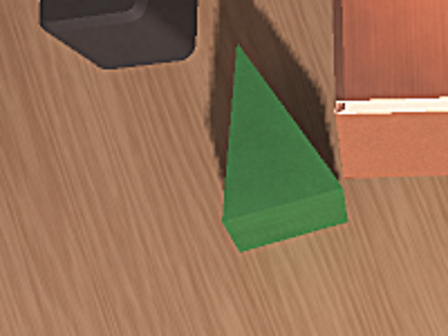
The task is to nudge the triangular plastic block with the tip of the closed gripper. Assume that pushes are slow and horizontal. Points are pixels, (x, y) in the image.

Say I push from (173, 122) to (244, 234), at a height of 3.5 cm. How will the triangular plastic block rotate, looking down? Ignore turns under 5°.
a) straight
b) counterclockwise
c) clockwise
b

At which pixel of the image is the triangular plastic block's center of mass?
(274, 169)

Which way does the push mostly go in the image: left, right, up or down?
down
